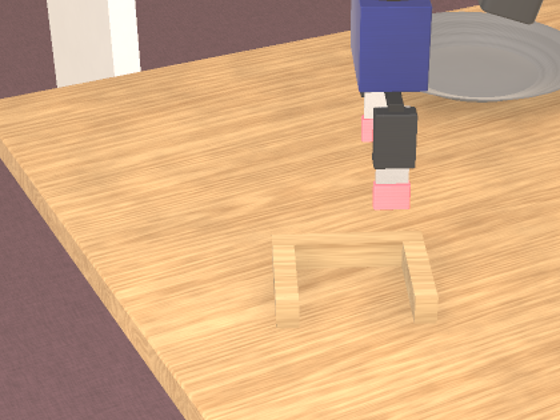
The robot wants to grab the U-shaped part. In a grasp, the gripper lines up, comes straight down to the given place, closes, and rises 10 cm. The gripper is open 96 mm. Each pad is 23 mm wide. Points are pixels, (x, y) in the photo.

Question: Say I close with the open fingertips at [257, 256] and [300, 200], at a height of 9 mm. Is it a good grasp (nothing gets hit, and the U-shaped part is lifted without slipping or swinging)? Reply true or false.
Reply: false
